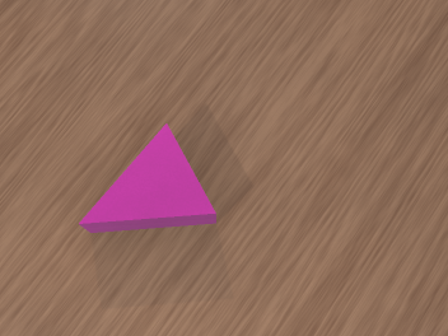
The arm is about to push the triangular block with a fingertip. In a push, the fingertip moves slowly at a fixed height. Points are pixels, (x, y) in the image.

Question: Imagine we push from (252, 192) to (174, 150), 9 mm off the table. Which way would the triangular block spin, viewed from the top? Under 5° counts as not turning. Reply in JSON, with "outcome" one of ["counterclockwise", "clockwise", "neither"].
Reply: {"outcome": "counterclockwise"}
